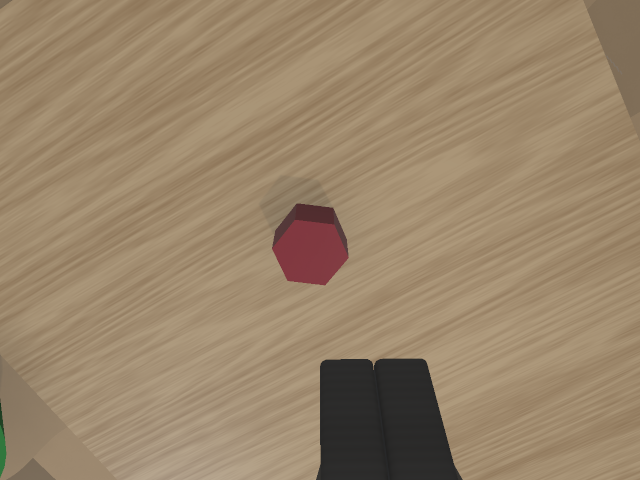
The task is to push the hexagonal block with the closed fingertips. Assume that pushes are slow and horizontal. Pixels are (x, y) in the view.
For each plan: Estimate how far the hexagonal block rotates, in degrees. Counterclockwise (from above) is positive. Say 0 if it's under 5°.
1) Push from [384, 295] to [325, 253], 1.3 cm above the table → 0
